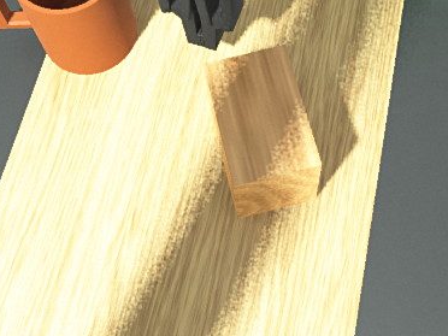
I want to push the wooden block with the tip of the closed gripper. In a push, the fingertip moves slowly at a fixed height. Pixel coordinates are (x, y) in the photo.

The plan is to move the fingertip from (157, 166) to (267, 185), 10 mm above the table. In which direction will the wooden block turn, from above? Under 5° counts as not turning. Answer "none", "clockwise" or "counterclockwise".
counterclockwise
